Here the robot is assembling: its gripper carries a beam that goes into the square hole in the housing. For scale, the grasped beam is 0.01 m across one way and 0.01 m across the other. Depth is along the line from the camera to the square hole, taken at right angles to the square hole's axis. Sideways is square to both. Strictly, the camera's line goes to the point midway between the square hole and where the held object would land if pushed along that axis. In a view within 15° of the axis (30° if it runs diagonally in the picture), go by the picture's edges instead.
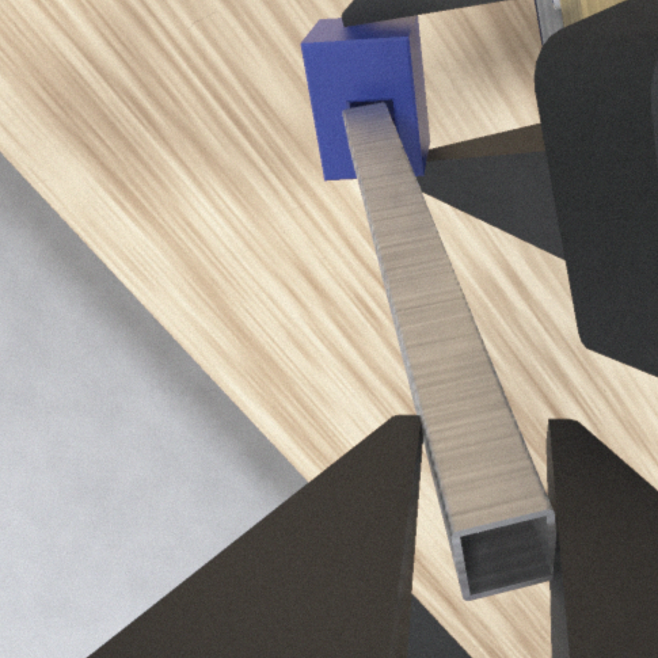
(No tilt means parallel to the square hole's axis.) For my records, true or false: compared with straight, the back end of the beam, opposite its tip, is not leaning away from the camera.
True
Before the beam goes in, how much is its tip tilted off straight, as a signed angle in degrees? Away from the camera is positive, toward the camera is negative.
+6°
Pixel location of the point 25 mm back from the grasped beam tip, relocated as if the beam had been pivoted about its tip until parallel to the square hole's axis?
(351, 169)
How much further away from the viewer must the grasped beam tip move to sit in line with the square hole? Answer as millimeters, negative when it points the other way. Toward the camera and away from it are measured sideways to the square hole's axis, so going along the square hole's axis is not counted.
1.5
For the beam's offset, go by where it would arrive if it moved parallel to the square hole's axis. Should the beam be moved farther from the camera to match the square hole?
Yes
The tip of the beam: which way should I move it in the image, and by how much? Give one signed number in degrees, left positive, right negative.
-12°
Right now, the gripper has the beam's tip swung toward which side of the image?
Left
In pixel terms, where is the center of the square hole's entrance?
(373, 123)
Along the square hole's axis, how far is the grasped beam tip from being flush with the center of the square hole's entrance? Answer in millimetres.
7.9 mm
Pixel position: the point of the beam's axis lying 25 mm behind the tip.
(380, 166)
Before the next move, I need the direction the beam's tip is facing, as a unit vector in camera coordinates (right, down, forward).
[-0.21, -0.53, 0.82]
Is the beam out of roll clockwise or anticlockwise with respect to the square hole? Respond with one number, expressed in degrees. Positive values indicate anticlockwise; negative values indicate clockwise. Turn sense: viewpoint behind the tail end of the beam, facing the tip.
3
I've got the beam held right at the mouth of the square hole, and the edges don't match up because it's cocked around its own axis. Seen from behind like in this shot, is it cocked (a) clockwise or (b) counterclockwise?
b
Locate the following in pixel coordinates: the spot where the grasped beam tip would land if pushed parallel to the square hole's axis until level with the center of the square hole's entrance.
(372, 116)
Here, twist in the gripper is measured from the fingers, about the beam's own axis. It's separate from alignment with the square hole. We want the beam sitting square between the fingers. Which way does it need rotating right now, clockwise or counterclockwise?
It needs rotating clockwise, by 7°.
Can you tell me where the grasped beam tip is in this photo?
(367, 127)
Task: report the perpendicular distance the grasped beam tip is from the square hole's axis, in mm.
1.8
